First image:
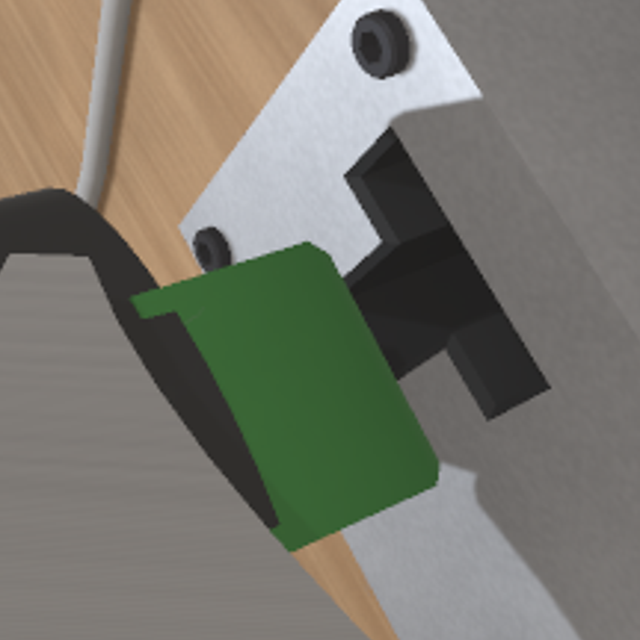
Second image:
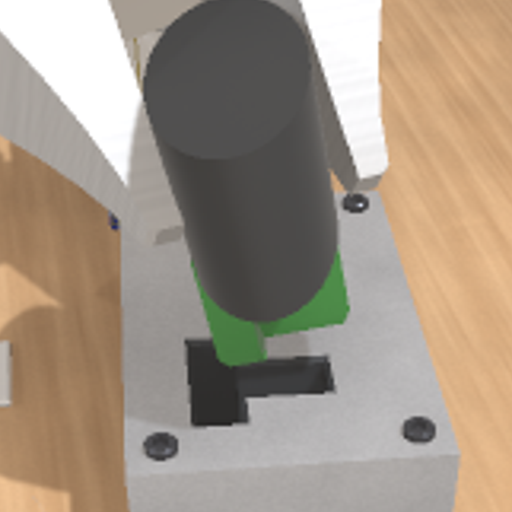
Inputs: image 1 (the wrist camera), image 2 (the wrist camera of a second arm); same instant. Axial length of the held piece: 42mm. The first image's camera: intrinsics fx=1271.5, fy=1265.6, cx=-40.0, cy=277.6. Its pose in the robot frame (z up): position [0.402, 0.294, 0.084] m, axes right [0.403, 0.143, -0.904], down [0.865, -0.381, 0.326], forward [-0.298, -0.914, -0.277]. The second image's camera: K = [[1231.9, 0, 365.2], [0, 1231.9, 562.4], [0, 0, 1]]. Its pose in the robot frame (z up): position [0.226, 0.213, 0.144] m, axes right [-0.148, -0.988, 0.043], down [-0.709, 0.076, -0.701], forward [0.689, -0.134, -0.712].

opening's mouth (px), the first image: (397, 306)
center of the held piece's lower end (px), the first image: (317, 393)
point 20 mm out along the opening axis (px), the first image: (195, 389)
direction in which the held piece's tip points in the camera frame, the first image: [0.86, -0.25, 0.44]
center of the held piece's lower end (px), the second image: (285, 321)
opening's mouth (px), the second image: (260, 377)
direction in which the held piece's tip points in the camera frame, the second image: [0.14, 0.67, 0.72]
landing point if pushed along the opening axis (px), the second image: (285, 363)
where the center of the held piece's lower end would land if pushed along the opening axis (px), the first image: (395, 360)
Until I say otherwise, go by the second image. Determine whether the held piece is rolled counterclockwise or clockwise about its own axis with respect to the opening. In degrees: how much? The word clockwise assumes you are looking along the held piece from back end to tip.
2.6° clockwise
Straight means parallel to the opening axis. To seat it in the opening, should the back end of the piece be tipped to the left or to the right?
right
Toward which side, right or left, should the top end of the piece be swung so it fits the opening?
right
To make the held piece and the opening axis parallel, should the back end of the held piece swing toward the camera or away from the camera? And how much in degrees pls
1.0° away
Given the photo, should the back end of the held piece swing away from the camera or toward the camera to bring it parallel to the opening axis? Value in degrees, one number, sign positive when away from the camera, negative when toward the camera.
1.0
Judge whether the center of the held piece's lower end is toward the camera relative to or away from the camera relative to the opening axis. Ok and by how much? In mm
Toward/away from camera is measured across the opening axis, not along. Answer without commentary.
3.9 mm away
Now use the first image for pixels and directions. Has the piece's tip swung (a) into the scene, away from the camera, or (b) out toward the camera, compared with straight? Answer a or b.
a
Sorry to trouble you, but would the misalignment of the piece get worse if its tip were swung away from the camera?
Yes
